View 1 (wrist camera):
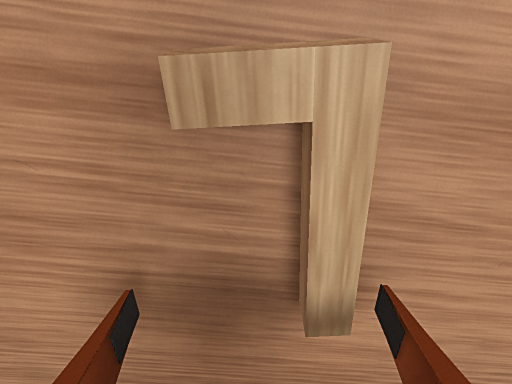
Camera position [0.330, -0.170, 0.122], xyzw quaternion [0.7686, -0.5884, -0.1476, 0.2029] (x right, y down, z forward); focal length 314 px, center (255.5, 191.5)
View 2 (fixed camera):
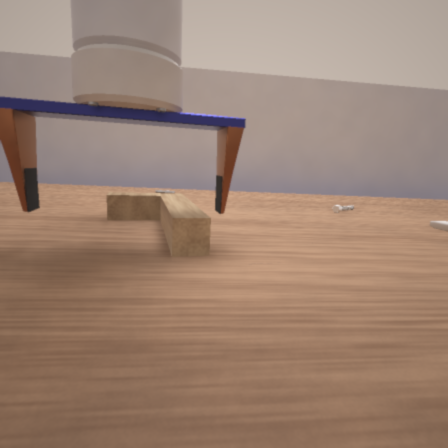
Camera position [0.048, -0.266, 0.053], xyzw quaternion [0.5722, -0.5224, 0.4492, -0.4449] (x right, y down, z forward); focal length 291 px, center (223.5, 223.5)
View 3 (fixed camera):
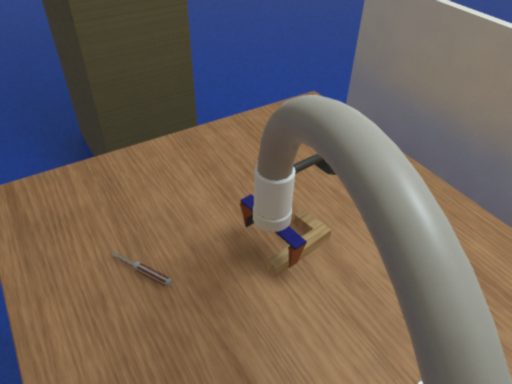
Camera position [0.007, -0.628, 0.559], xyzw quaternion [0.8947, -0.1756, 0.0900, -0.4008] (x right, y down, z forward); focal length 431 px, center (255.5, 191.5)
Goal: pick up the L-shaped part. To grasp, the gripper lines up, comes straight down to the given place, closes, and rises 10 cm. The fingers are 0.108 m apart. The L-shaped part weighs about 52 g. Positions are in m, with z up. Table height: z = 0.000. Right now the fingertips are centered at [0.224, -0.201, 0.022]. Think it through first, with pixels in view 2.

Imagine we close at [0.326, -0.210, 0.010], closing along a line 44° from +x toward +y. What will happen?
Open fingertips: [152, 200] and [214, 216]
Their height above the table: 0.010 m
Way in: clear.
The fingers overlap it by 0.013 m from their tips.
They meet a corner or a slope.
That's too steep for friction to hold.
Answer: It slips out as the fingers close.
